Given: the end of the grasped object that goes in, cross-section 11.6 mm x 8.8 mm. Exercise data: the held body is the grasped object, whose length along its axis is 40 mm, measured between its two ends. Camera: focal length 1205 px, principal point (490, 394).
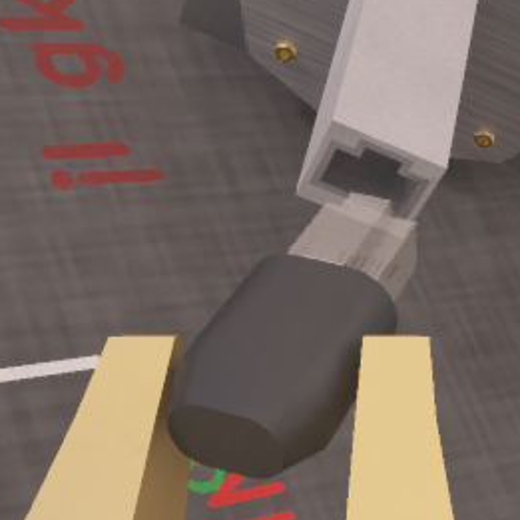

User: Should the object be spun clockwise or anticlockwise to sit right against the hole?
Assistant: clockwise

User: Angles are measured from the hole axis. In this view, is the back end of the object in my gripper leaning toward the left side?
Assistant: Yes

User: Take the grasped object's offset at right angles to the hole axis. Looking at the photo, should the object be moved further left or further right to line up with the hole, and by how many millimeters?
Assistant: Further left, 1.9 mm

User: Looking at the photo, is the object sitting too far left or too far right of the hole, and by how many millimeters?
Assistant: Too far right, 1.9 mm

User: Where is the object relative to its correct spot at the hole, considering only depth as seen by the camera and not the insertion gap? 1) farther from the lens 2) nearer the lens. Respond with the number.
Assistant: 2

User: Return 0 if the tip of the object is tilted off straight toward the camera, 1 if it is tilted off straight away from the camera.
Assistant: 1

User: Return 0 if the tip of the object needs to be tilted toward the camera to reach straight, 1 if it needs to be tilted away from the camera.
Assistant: 0

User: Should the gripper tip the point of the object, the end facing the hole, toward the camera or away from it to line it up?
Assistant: Toward the camera
